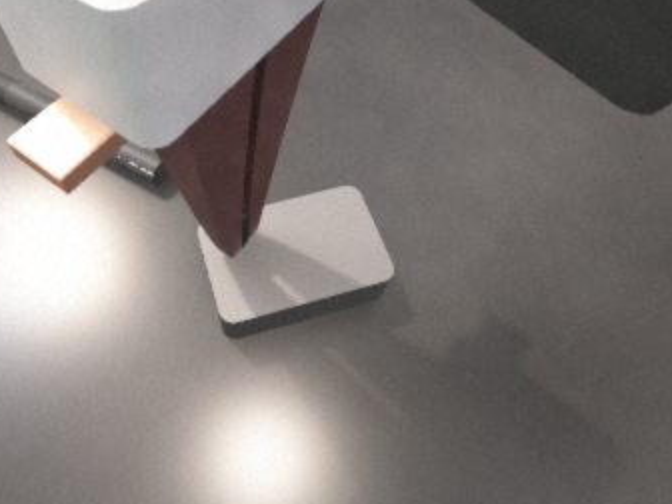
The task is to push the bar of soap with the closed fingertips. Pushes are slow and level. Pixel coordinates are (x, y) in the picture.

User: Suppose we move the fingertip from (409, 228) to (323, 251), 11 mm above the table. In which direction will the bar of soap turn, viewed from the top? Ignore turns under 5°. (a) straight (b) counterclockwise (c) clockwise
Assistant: a
